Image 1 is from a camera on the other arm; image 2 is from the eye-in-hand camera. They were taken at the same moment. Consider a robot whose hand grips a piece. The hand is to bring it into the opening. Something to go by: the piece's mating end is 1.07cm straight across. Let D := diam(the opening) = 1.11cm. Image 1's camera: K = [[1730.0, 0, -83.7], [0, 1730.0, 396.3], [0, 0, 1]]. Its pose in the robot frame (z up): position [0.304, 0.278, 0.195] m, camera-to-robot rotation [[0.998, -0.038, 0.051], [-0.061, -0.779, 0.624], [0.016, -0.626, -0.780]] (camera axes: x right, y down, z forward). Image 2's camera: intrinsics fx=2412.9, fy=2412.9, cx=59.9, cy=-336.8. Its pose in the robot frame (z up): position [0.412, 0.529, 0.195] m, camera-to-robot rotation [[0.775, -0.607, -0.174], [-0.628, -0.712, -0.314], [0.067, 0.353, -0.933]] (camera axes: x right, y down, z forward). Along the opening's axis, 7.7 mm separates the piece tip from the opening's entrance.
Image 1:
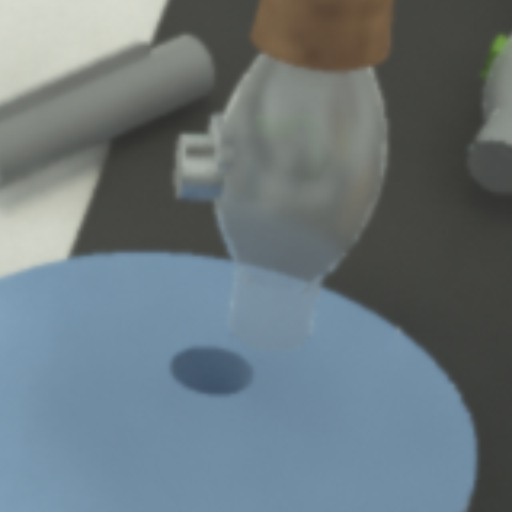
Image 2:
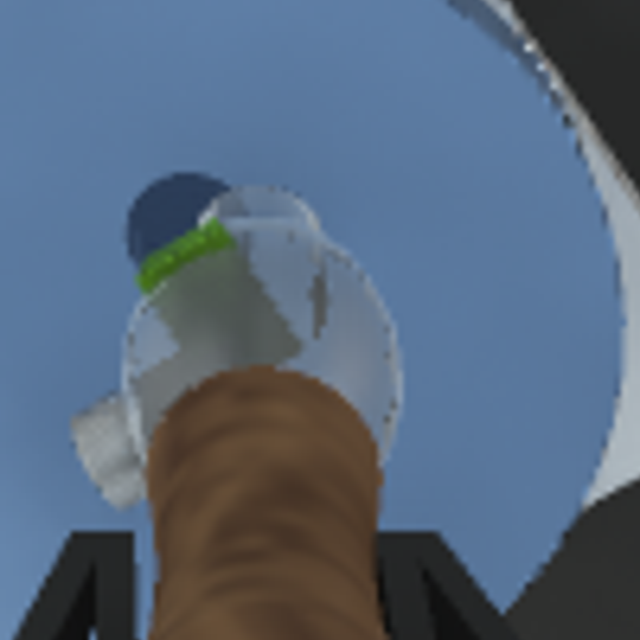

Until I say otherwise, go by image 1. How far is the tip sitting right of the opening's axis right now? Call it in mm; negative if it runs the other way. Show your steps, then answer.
Tip at (269, 329), opening at (211, 370)
Gap along the axis ≈ 7.7 mm
Pushed straight in, it lands at (260, 377)
Its miss has a component of 49.2 px right
Scale that way ≈ 7.67 px/mm
Offset = 49.2 / 7.67 = 6.4 mm
So: 6.4

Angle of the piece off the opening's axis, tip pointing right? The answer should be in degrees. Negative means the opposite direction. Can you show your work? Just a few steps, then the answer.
Tip at (269, 329)
30 mm back along its center line: (305, 121)
If it were straight, that would be at (305, 121)
The difference has a component of 0.0 px left
At about 8.56 px/mm, that's 0.0 / 8.56 = 0.0 mm
Its tail end leans asin(0.0 / 30) = 0° that way
So: 0
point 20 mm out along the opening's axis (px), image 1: (231, 241)
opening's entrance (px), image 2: (189, 234)
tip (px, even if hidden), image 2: (259, 244)
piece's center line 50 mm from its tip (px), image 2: (264, 552)
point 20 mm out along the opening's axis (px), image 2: (183, 331)
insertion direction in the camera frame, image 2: [0.07, -0.15, 0.99]
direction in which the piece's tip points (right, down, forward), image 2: [0.07, -0.15, 0.99]
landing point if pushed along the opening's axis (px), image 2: (258, 209)
